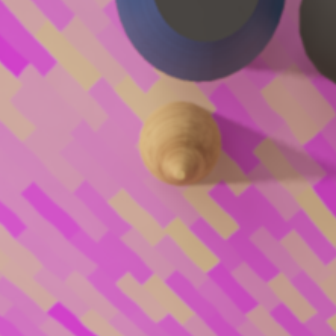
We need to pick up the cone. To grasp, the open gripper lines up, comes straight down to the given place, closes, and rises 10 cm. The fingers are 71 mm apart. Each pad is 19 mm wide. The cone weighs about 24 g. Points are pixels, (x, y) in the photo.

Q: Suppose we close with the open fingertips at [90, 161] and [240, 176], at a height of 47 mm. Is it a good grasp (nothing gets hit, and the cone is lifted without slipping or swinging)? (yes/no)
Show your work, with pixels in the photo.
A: Way in: clear.
The fingers overlap it by 27 mm from their tips.
Width at the pads: 17 mm
Once gripped, the pads press on it about 15° from head-on.
Weight: about 24 g
Center of mass: [180, 151], 1 mm horizontally from the middle of where it's gripped
The pads can hold that.
Answer: yes
